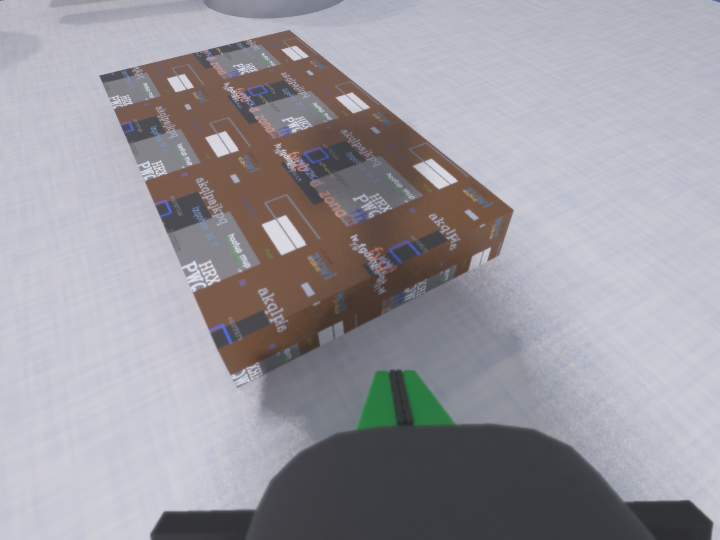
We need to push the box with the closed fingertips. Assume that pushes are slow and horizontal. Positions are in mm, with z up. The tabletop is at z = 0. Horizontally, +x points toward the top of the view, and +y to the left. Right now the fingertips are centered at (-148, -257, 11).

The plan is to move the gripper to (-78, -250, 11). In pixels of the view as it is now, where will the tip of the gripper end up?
(370, 234)

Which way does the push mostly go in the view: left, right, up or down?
up

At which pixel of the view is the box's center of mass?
(271, 153)

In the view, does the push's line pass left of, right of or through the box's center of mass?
Right of it

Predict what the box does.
It slides, and turns counterclockwise by about 5° (seen from above).
